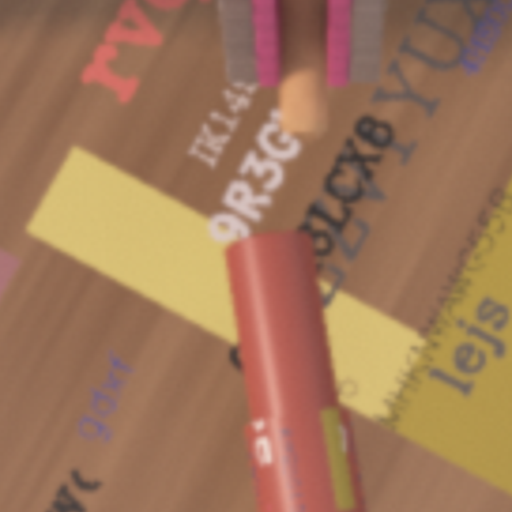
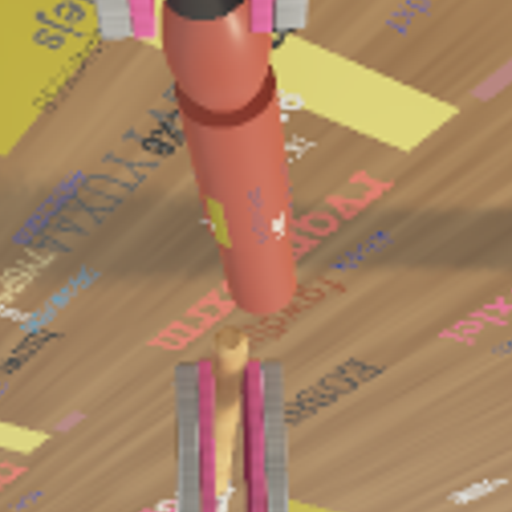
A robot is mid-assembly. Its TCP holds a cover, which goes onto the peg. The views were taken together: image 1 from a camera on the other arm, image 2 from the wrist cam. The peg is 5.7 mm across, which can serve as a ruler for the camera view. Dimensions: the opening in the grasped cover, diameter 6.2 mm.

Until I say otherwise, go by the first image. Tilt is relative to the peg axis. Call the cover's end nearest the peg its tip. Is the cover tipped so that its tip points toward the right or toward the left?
Its tip points toward the left.

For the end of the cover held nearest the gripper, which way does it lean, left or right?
right

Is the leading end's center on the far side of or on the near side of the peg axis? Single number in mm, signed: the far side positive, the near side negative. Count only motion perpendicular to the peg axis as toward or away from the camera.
3.6
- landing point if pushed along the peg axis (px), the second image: (257, 319)

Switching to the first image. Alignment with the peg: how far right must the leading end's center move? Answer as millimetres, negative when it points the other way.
4.4
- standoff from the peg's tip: 11.9 mm
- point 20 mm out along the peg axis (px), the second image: (237, 281)
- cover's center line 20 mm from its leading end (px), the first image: (295, 407)
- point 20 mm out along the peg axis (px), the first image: (305, 303)
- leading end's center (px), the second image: (262, 285)
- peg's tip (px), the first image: (304, 136)
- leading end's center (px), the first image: (267, 242)
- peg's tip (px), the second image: (230, 339)
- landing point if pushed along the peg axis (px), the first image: (267, 146)
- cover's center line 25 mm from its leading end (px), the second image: (246, 197)

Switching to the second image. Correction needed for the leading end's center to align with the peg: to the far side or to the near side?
near side

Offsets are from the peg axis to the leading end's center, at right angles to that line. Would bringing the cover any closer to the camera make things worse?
No
